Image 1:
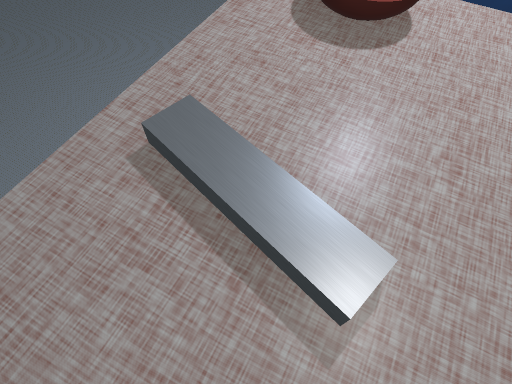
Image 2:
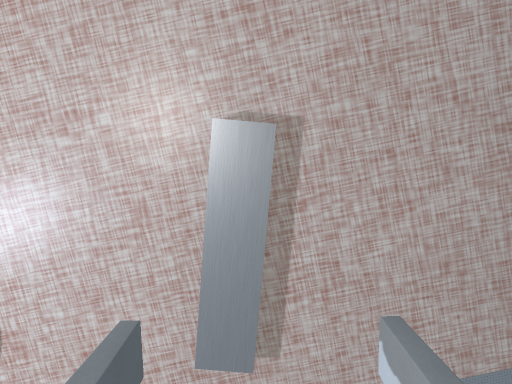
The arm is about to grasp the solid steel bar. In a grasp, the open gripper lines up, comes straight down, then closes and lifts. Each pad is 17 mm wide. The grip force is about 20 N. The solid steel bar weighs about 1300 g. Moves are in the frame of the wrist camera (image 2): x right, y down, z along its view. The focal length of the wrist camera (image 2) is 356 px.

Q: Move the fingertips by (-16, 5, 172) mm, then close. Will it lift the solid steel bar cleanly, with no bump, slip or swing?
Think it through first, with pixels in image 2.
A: Open fingertips: (193, 255) and (280, 254)
Their height above the table: 7 mm
Way in: clear.
The fingers overlap it by 14 mm from their tips.
Width at the pads: 45 mm
Once gripped, the pads press on it about 5° from head-on.
Weight: about 1300 g
Center of mass: (234, 247), 7 mm horizontally from the middle of where it's gripped
The pads can hold that.
Answer: Yes

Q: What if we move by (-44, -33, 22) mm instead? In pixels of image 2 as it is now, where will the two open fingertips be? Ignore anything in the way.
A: (33, 224) and (227, 221)

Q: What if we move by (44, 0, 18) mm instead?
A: (294, 324) and (494, 321)

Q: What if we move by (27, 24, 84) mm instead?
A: (245, 324) and (374, 322)

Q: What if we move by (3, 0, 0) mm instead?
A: (154, 348) and (390, 344)

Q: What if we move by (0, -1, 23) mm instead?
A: (163, 316) and (355, 313)

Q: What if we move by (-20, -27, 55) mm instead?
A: (136, 231) and (289, 228)
